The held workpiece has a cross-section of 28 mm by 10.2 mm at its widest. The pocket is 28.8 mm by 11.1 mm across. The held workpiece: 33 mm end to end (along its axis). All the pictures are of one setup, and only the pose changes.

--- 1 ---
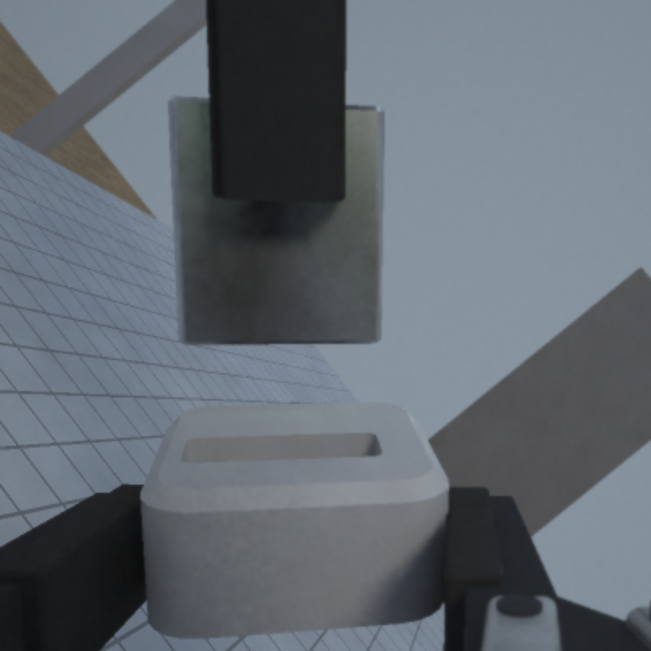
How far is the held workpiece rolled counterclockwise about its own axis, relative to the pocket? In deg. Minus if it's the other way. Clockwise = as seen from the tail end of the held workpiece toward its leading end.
0.0

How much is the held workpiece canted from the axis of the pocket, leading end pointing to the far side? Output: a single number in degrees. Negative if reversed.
0.0

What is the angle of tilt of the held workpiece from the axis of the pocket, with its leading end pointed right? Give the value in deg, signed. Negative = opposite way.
0.0

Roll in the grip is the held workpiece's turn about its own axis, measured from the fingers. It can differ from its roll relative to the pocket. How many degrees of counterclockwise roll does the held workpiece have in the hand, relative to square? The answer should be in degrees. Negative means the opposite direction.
0.0

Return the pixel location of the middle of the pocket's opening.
(283, 446)

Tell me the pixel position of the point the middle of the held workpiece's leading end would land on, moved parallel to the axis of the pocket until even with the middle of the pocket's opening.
(283, 446)

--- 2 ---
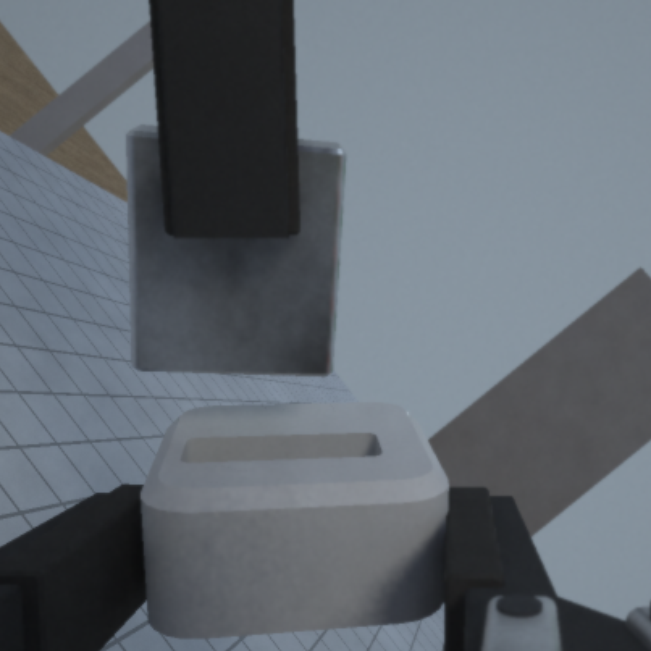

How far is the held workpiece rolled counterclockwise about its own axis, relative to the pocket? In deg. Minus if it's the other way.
0.0

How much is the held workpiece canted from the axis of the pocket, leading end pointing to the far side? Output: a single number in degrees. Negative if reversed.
+6.6

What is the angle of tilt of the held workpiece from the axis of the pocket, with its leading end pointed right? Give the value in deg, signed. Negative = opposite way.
-2.7

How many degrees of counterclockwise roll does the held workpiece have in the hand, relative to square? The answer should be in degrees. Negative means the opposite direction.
+0.2

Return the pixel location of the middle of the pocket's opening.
(283, 446)

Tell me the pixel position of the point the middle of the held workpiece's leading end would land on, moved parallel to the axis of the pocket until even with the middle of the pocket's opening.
(238, 442)
